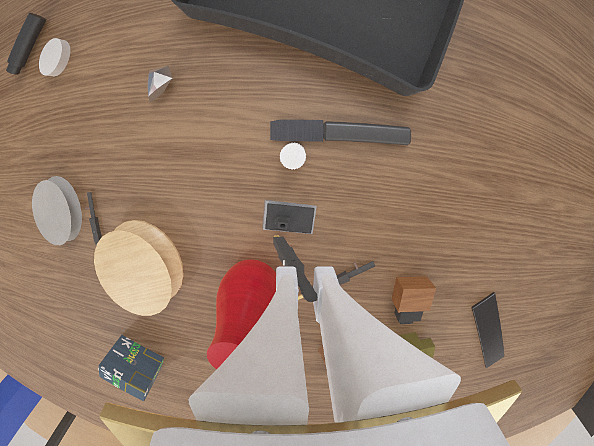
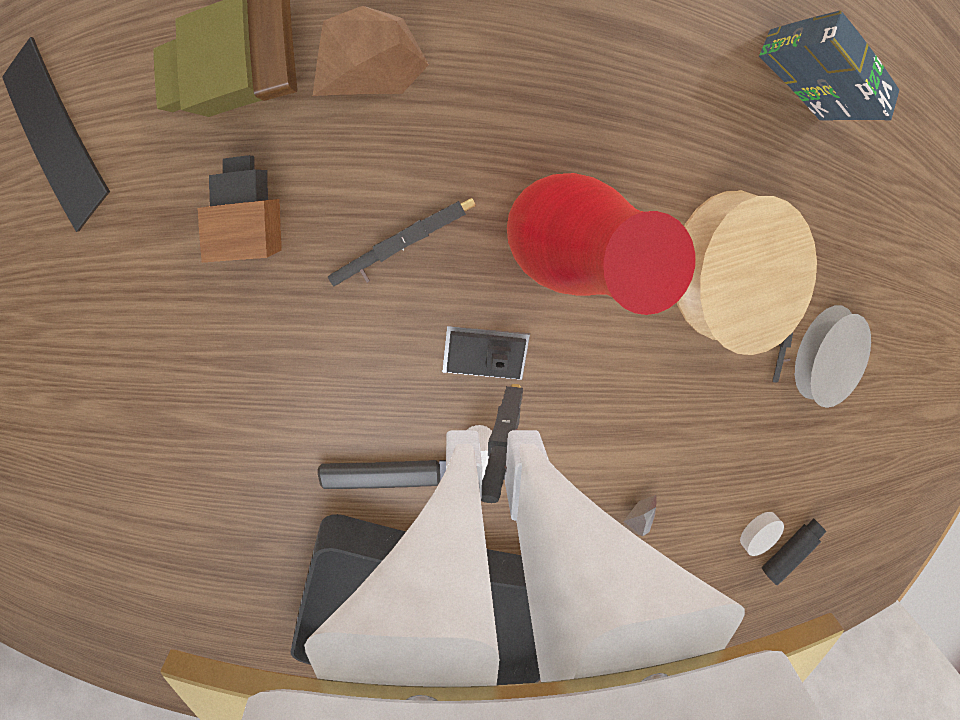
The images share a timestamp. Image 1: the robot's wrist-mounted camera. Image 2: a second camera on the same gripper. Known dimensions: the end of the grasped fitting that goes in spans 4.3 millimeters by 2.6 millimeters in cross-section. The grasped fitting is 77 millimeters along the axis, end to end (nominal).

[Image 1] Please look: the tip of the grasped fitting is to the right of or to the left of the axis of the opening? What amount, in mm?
4.5 mm left
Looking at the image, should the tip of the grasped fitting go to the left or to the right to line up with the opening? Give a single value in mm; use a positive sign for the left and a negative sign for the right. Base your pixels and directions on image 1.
-4.5
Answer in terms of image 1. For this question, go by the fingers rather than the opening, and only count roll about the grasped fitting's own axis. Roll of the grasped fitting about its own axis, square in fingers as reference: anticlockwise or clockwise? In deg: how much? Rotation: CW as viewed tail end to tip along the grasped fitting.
Unclear from this view: probably between 11° clockwise and 17° anticlockwise. A closer look or another angle would help.
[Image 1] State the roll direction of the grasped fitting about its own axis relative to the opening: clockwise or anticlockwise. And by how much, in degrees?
Hard to tell from this view: probably between 2° anticlockwise and 31° anticlockwise. I'd look again from closer, or from another side.
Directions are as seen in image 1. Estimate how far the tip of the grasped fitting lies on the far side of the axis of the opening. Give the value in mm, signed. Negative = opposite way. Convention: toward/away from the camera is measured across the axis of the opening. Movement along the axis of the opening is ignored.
-0.2
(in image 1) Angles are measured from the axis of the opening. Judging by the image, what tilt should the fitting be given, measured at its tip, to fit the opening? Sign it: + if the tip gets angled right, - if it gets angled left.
13°
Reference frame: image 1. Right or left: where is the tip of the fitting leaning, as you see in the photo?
left
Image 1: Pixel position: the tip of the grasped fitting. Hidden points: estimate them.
(276, 236)
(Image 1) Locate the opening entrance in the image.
(282, 225)
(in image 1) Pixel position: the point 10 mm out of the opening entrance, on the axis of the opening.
(282, 230)
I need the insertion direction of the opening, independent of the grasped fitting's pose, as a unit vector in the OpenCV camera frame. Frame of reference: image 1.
[-0.07, -0.32, 0.94]
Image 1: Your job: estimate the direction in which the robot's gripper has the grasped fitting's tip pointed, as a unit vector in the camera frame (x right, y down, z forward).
[-0.28, -0.32, 0.90]
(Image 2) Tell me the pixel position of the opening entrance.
(500, 364)
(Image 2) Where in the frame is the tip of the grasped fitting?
(515, 386)
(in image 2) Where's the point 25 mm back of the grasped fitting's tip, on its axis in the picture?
(509, 413)
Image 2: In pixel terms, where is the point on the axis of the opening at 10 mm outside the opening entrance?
(502, 373)
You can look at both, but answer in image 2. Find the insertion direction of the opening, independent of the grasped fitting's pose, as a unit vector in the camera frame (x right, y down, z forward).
[-0.06, -0.38, 0.92]
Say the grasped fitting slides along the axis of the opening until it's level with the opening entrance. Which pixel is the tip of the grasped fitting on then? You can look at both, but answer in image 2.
(509, 365)
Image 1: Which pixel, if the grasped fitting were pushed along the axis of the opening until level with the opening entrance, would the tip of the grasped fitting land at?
(276, 225)
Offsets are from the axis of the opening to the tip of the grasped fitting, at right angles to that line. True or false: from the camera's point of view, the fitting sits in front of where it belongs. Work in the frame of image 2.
False
